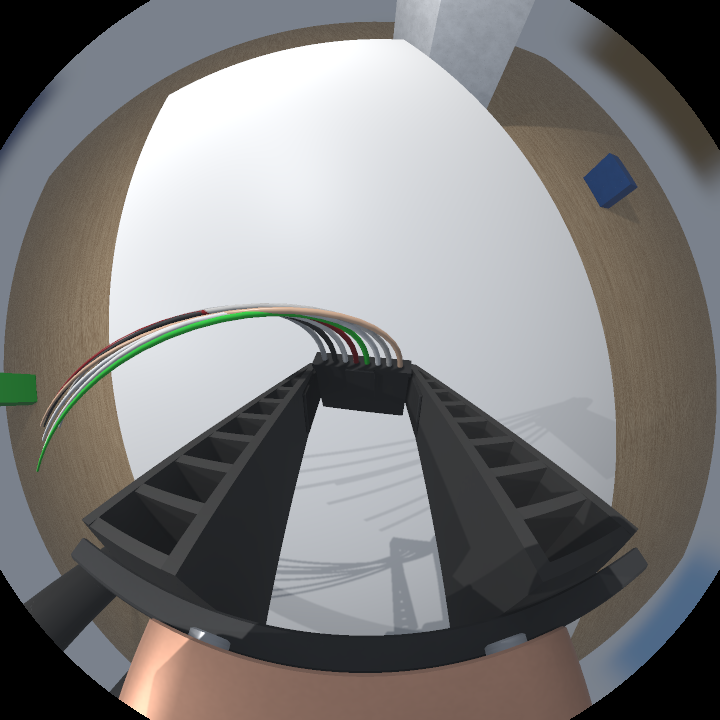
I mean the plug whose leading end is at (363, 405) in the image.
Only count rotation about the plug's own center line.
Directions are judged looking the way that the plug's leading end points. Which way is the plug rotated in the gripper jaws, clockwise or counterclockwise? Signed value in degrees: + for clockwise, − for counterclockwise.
9
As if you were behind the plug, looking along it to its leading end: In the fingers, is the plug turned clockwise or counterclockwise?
clockwise
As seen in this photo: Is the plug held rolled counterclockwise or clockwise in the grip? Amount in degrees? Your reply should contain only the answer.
9 degrees clockwise
